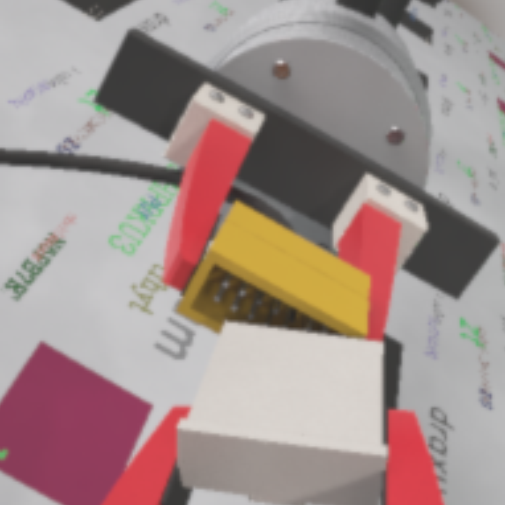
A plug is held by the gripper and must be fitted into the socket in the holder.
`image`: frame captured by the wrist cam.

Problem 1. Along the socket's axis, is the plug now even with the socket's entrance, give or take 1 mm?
no
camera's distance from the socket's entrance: 12.2 cm

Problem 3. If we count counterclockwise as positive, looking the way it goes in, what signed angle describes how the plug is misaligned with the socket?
24°

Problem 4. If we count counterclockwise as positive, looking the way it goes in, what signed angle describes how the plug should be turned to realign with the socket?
-24°

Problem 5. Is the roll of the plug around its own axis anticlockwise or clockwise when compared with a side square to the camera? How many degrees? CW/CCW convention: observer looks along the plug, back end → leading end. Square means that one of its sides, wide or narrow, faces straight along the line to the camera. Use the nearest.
anticlockwise, 4°

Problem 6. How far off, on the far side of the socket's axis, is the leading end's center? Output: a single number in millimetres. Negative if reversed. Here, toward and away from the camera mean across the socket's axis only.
2

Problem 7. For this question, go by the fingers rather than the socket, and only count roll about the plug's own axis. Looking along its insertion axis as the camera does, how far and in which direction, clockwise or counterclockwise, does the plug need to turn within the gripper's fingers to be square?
It needs to turn 8° counterclockwise in the fingers.

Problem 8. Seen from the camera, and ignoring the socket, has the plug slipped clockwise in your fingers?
Yes
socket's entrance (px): (270, 323)
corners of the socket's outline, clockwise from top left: (214, 263), (351, 338), (323, 379), (189, 308)
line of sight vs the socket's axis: 29°
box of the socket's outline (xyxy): [189, 263, 351, 379]
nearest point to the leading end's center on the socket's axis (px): (266, 336)
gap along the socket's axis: 4 mm
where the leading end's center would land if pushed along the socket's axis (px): (304, 341)
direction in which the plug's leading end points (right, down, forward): [-0.03, -0.48, 0.88]
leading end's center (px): (301, 355)
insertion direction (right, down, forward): [-0.03, -0.48, 0.88]
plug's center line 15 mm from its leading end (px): (290, 409)
